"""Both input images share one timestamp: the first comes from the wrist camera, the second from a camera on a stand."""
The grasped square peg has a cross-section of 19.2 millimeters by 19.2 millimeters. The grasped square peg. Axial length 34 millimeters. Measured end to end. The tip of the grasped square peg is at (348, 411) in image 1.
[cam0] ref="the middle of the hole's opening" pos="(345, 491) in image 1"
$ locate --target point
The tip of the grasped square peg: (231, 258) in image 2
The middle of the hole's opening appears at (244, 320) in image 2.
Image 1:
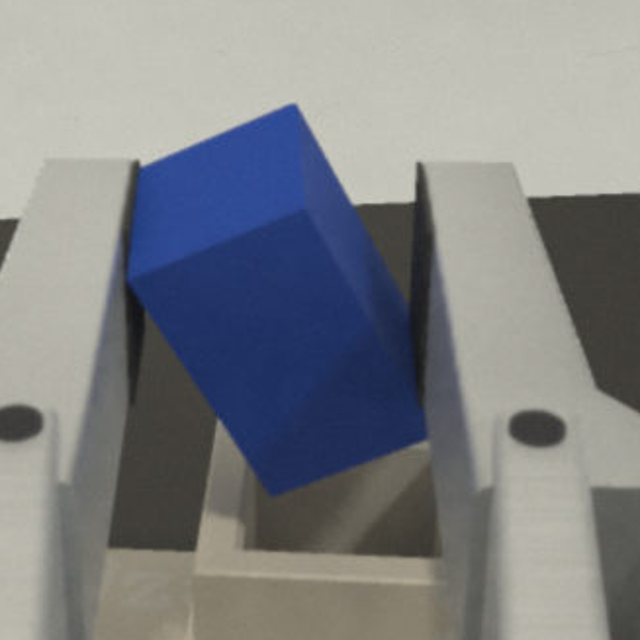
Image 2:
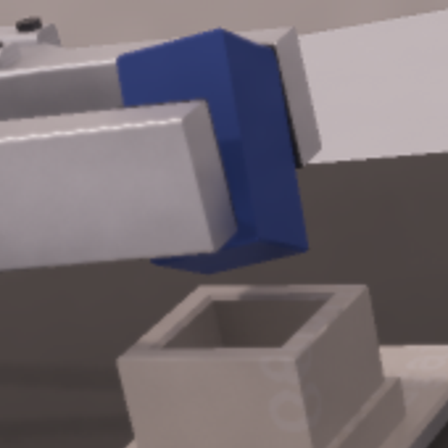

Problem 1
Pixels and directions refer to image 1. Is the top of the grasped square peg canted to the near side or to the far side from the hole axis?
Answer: near side
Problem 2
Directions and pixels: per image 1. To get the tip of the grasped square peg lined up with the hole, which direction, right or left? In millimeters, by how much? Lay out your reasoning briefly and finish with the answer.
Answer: Tip at (348, 411), hole at (345, 491)
Gap along the axis ≈ 10.6 mm
Pushed straight in, it lands at (346, 491)
Its miss has a component of 0.3 px right
Scale that way ≈ 8.88 px/mm
Offset = 0.3 / 8.88 = 0.0 mm
Final answer: 0.0 mm
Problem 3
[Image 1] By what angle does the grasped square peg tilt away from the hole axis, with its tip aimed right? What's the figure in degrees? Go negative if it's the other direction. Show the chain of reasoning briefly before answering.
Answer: Tip at (348, 411)
30 mm back along its center line: (228, 211)
If it were straight, that would be at (356, 161)
The difference has a component of 125.6 px left
At about 9.76 px/mm, that's 125.6 / 9.76 = 12.9 mm
Its top leans asin(12.9 / 30) = 25° that way, so its tip points right
Final answer: 25
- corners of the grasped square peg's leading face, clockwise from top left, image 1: (272, 386), (415, 331), (432, 438), (278, 495)
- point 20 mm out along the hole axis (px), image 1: (350, 336)
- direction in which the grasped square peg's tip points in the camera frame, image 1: [0.43, 0.74, 0.51]
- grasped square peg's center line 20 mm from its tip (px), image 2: (210, 135)
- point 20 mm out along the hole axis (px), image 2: (219, 202)
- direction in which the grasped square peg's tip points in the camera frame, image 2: [0.17, 0.99, 0.05]
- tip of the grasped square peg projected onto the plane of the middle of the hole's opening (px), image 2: (244, 320)
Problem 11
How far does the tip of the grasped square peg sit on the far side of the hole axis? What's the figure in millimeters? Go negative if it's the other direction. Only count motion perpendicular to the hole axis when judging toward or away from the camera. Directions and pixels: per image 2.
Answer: -0.1
